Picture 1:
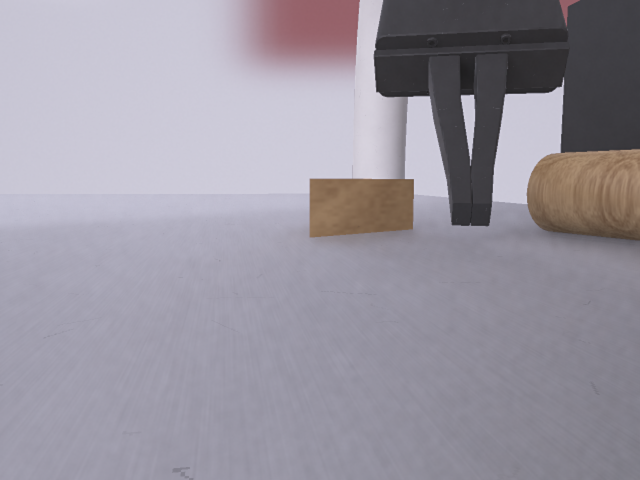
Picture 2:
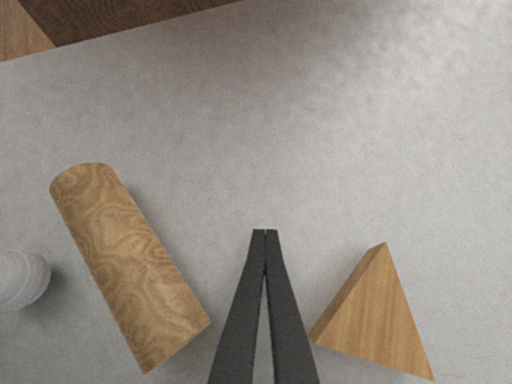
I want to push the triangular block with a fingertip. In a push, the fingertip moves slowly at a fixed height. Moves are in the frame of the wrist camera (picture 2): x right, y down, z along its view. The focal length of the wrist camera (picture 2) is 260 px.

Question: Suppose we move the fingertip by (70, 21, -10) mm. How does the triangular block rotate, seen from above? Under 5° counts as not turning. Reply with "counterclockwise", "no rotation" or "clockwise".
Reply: clockwise

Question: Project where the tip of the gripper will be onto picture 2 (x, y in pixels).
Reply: (395, 279)

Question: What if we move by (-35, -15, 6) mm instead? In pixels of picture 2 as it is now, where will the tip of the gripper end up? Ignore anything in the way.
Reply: (205, 210)
